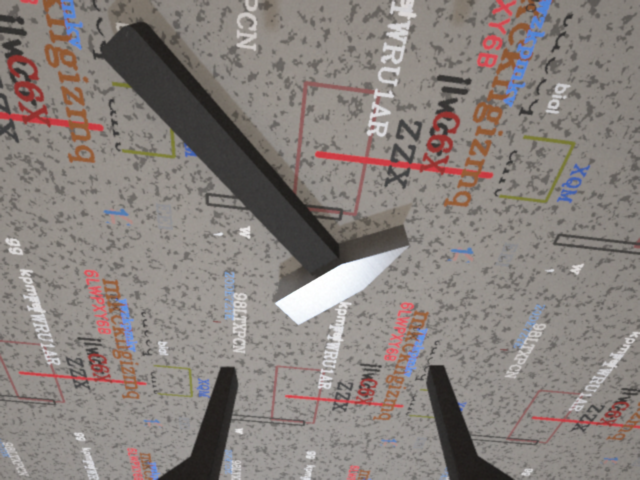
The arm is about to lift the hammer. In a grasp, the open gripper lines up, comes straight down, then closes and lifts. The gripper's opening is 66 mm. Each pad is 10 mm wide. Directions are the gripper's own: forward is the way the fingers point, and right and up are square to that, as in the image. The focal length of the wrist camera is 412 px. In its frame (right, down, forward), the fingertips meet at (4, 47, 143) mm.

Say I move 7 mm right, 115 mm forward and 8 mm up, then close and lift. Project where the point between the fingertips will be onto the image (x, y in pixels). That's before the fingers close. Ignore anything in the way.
(340, 198)

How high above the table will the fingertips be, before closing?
9 mm

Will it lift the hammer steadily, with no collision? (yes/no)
no

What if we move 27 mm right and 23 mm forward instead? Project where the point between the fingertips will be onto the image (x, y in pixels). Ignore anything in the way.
(400, 325)

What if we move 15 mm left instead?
(288, 375)

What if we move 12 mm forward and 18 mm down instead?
(331, 379)

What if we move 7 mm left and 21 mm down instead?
(312, 411)
